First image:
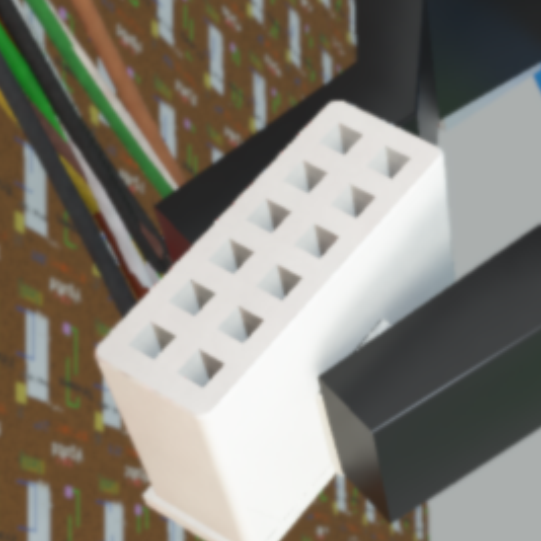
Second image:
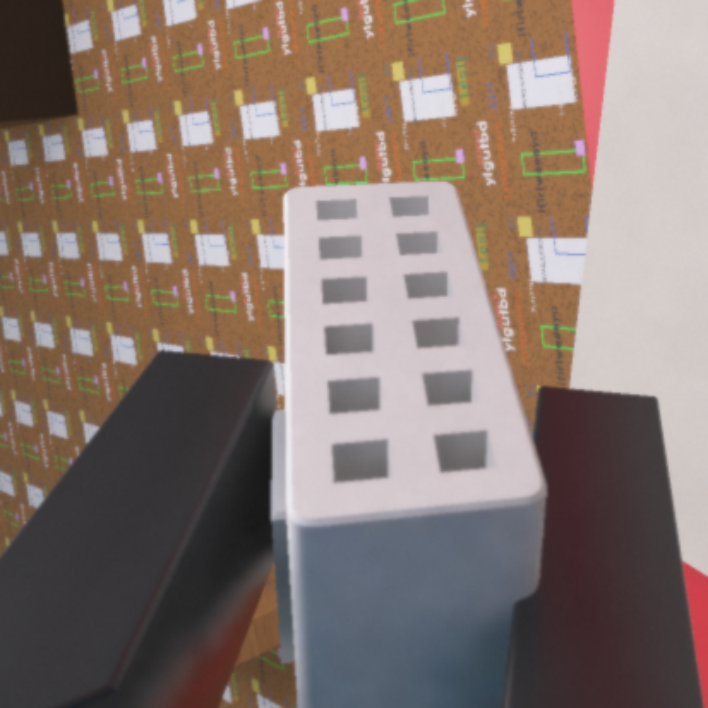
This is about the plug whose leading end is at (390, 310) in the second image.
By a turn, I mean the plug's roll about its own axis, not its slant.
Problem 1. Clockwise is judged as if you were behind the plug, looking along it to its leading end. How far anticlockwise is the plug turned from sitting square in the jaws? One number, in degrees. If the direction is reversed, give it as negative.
-16

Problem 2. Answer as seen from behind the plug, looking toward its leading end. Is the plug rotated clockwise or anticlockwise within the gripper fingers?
clockwise

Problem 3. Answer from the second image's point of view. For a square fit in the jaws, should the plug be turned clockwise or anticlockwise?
clockwise

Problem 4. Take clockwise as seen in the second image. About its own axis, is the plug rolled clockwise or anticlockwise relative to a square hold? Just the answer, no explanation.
anticlockwise
